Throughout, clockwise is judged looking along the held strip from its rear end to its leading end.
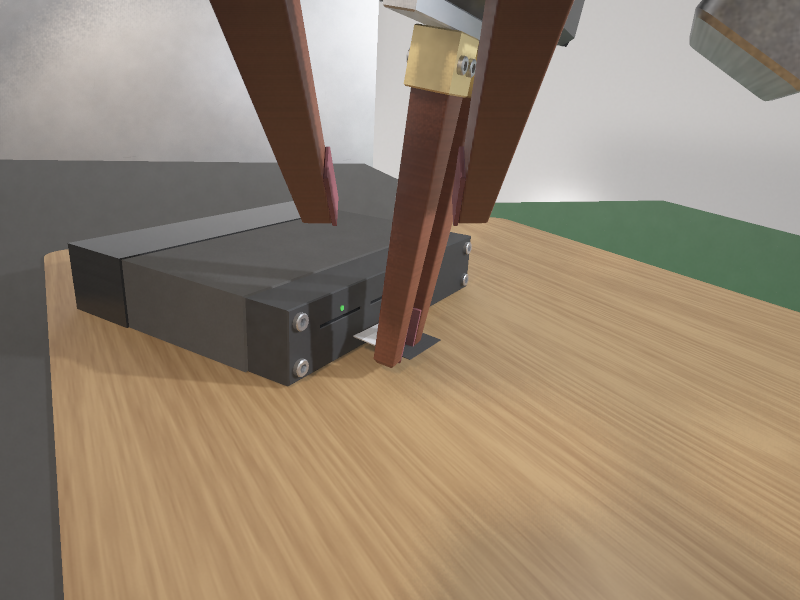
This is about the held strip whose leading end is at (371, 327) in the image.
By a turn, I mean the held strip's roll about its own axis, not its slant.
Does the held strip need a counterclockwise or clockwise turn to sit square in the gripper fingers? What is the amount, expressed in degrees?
1.4 degrees clockwise
